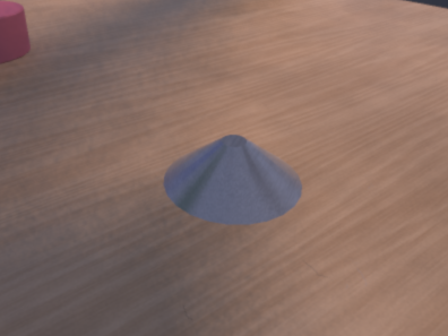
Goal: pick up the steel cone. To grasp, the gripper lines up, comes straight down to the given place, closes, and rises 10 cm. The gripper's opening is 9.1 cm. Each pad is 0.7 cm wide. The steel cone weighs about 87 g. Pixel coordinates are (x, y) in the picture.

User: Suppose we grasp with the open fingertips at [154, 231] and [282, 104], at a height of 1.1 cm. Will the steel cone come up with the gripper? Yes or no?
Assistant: No
